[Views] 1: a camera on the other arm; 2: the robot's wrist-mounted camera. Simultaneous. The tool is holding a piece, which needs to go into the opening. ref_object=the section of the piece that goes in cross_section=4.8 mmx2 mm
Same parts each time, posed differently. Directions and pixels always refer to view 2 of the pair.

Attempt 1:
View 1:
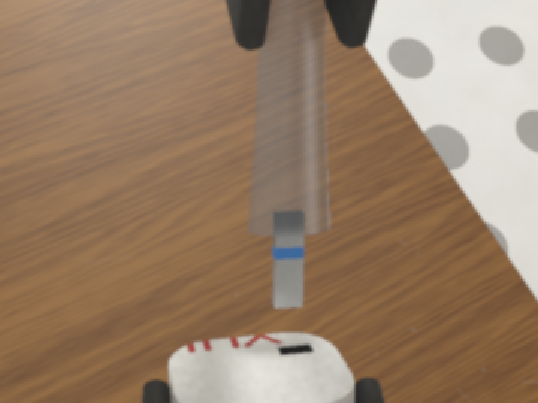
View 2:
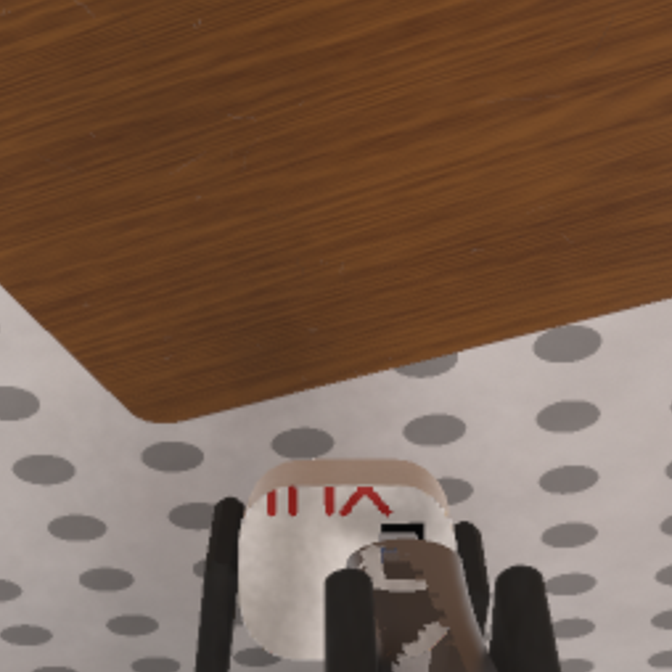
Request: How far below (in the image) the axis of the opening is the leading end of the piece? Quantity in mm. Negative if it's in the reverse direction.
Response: -1.2
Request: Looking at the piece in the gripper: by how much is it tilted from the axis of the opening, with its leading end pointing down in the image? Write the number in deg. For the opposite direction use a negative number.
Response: 3
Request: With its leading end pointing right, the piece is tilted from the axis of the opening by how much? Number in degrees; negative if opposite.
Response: -2
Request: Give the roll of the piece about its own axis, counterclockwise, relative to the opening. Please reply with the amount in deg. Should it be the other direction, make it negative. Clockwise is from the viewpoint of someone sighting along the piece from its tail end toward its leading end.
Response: 0
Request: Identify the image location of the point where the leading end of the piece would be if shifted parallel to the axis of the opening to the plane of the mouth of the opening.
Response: (395, 525)

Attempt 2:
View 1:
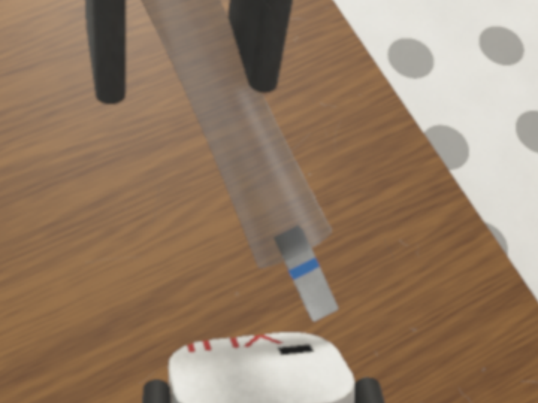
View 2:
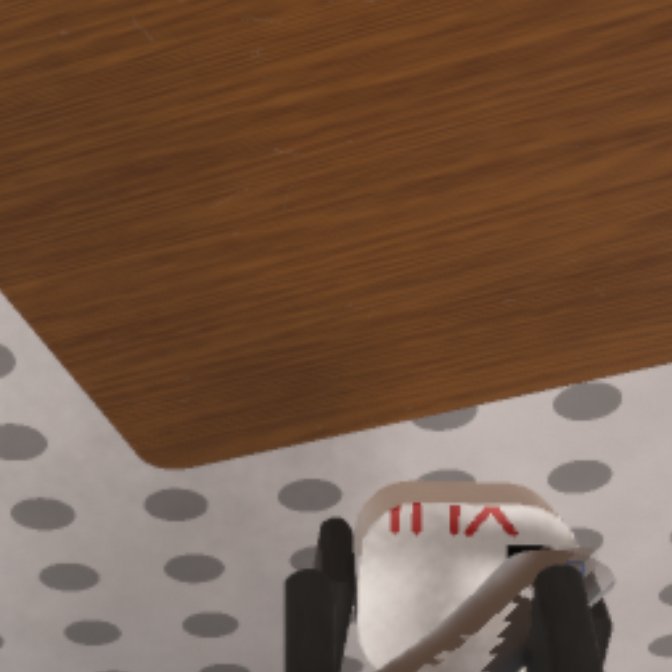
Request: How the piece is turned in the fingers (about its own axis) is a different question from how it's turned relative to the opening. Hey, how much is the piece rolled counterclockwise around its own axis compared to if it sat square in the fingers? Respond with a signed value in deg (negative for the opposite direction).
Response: 0
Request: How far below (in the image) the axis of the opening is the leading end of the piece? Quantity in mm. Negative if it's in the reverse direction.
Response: -1.4
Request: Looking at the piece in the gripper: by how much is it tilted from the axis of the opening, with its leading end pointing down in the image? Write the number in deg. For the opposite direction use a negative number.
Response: 1
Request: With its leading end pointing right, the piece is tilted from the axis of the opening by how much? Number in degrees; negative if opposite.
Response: 22
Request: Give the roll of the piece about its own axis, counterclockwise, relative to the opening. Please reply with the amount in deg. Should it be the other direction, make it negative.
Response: 2
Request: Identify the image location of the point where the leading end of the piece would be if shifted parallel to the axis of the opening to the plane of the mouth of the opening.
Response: (571, 545)

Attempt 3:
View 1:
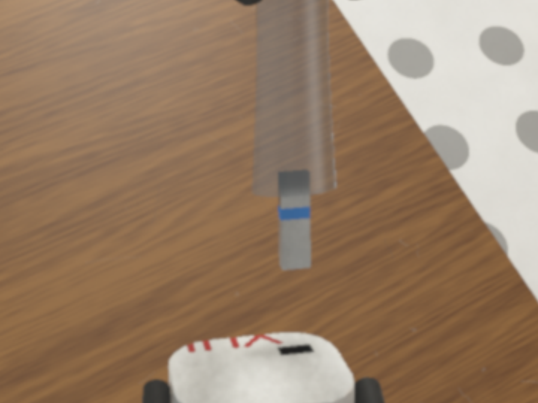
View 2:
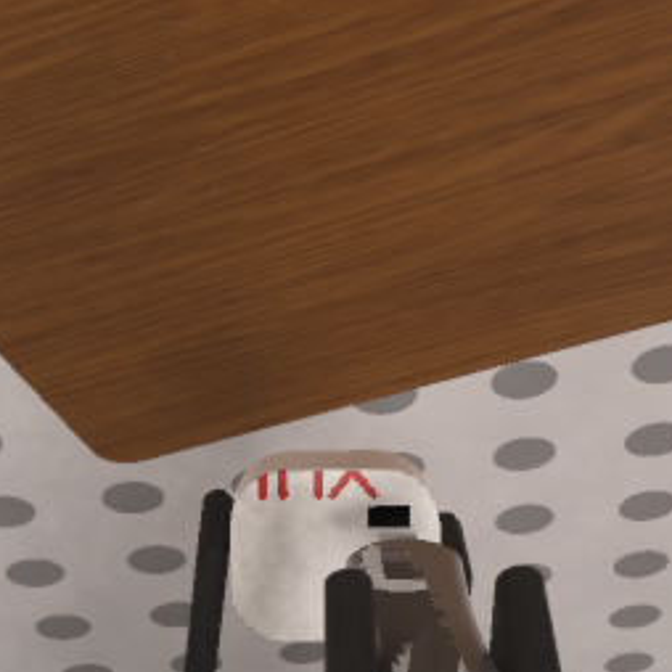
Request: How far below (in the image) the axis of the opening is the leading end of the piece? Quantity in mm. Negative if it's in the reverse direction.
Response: 0.0
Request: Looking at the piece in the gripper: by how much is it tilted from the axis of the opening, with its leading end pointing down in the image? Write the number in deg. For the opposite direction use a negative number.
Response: 0
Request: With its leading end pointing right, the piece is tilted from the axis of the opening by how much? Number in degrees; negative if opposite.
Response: 0
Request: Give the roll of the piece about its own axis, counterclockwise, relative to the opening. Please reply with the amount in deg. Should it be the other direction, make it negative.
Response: 0
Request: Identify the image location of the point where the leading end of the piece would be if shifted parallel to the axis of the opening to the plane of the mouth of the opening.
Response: (389, 516)

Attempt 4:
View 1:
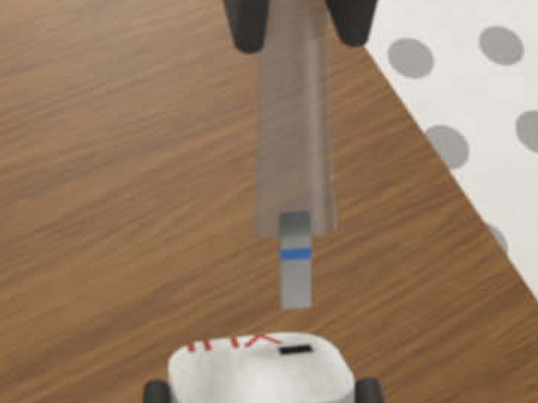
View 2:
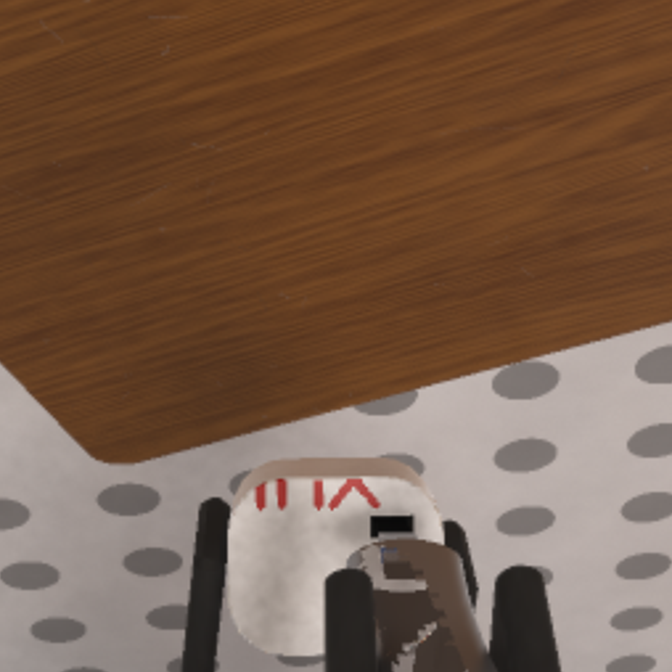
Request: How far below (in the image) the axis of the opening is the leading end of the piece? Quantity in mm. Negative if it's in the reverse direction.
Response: 0.0
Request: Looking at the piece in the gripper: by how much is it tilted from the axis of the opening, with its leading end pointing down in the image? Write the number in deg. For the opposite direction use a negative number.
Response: 0
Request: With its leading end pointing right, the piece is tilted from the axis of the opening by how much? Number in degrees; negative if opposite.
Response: 0
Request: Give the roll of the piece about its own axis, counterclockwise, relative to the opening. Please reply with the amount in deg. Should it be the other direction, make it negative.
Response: 0
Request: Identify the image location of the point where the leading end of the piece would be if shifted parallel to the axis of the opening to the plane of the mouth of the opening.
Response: (392, 527)
